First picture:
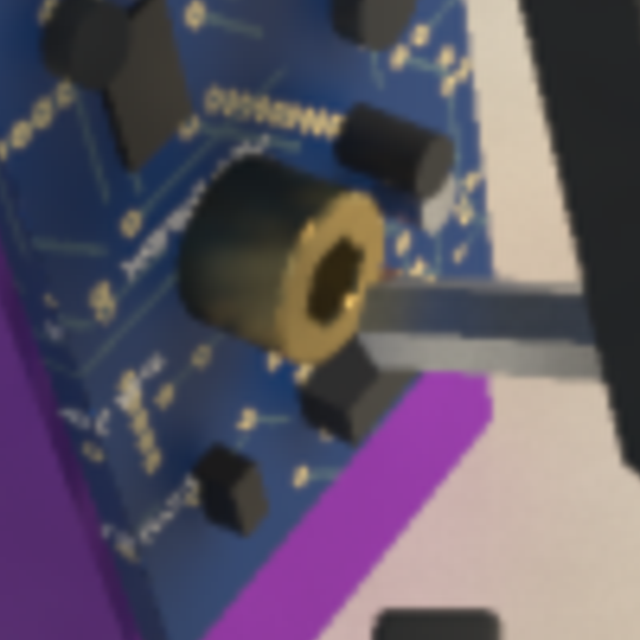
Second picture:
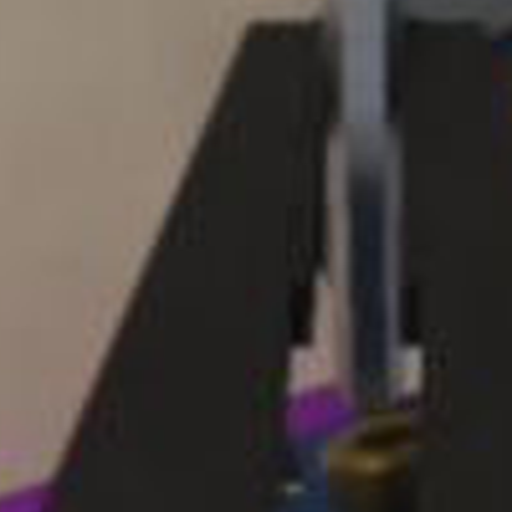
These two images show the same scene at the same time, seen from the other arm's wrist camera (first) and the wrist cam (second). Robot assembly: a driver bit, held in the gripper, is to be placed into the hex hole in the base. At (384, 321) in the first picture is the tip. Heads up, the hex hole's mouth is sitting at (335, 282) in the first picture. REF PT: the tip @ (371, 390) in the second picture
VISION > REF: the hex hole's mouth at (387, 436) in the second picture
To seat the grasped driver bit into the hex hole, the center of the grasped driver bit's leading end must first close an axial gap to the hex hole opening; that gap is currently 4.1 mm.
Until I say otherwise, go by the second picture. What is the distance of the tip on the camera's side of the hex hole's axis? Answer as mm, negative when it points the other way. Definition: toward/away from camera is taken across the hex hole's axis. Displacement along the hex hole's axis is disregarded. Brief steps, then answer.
The second picture: tip at (371, 390), hex hole at (387, 436)
The first picture: tip at (384, 321), hex hole at (335, 282)
Let g be the gap along the axis, d the offset away from the second picture's camera, and s the offset to the right in the second picture
s ≈ -0.6 mm
In the second picture it looks 4.4 mm out along the axis: 0.94 g + 0.34 d = 4.4
In the first picture it looks 1.2 mm across the axis (down is positive): 0.83 d + 0.56 s = 1.2
Solving: g = 4.0 mm, d = 1.9 mm
Answer: -1.9
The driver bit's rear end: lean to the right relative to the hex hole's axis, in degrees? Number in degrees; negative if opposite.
8
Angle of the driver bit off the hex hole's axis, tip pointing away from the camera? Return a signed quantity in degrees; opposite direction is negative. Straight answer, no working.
23
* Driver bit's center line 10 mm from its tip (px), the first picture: (486, 326)
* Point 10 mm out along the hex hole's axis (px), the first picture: (452, 331)
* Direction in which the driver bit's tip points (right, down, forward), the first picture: [-0.76, -0.11, 0.64]
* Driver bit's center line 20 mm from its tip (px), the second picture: (368, 217)
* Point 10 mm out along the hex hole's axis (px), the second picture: (365, 334)
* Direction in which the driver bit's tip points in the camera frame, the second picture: [0.00, 0.84, 0.55]
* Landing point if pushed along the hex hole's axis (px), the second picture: (380, 431)
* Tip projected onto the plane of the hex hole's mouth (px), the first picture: (338, 301)
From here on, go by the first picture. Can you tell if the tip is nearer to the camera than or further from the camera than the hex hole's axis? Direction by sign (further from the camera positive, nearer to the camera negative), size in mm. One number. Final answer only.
1.5
